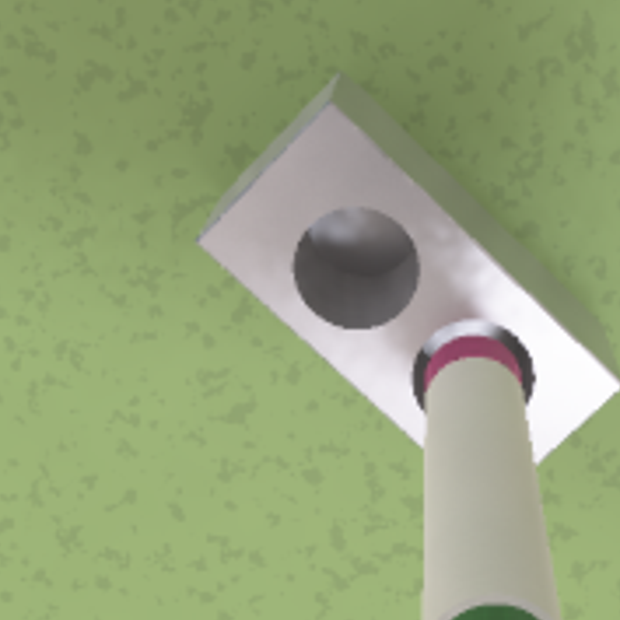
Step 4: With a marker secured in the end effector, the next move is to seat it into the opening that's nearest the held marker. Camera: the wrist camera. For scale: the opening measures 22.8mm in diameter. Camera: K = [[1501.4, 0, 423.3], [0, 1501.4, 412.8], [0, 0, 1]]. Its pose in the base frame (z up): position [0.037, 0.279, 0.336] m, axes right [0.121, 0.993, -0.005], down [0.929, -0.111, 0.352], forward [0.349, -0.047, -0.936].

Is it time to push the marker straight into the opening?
Yes. It's lined up and straight, so slide it straight in.
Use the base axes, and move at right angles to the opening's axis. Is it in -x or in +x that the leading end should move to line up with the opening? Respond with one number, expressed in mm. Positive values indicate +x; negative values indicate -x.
0.3
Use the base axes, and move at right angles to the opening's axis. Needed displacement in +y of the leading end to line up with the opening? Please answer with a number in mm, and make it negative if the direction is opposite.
0.1
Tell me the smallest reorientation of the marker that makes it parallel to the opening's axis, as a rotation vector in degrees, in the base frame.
[0, 0, 0]
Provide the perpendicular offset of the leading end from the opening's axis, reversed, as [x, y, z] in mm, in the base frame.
[0.3, 0.1, 0.0]
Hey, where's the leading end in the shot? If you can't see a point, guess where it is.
[472, 378]
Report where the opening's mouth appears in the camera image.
[473, 379]
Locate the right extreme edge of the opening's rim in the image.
[535, 374]
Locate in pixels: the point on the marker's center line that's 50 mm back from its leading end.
[481, 486]
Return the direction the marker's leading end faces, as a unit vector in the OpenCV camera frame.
[0.00, -0.35, 0.94]
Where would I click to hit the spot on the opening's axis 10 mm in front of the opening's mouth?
[474, 397]
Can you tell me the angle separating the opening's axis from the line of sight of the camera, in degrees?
19°
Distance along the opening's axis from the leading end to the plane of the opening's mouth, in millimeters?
0.2 mm
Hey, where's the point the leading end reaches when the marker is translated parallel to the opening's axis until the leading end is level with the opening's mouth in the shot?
[472, 377]
